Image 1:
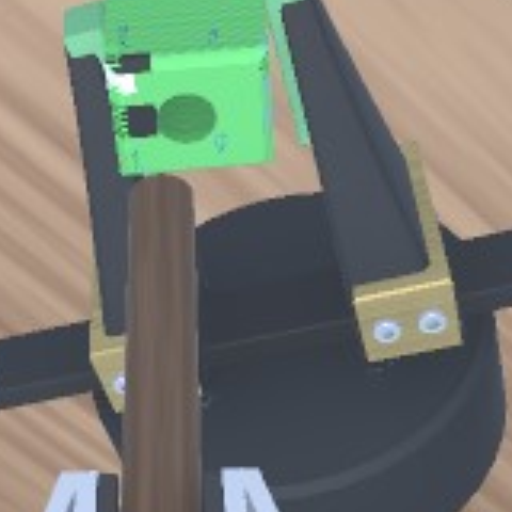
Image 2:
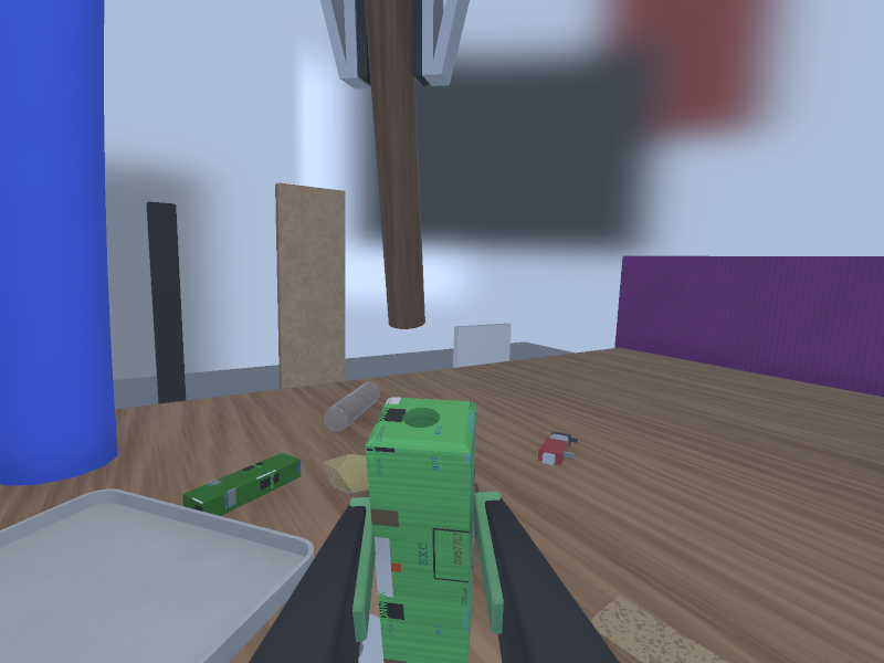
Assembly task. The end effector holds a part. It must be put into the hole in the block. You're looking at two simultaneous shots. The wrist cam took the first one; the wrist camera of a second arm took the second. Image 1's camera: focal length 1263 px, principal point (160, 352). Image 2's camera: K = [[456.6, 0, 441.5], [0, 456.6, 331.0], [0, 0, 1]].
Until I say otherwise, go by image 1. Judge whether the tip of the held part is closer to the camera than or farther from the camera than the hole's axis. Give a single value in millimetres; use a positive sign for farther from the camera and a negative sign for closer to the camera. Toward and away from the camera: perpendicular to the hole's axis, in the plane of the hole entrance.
-4.1
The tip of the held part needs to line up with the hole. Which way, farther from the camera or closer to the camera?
Farther
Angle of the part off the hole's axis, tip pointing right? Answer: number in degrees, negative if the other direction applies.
1
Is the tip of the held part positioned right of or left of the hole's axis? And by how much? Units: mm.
3.7 mm left
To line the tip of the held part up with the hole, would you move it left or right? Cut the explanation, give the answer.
Right
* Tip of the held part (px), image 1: (161, 198)
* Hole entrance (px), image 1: (186, 119)
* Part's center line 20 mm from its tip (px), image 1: (161, 310)
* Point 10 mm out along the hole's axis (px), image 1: (188, 164)
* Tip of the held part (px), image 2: (406, 322)
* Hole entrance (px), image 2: (421, 417)
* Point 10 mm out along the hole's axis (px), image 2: (420, 379)
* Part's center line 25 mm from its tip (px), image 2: (400, 208)
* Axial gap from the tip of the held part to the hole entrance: 21.8 mm
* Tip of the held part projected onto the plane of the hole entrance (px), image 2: (410, 406)
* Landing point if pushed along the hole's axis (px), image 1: (159, 96)
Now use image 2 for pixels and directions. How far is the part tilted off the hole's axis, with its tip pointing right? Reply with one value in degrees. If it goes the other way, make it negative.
1
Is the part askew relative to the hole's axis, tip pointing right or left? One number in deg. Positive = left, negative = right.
-1
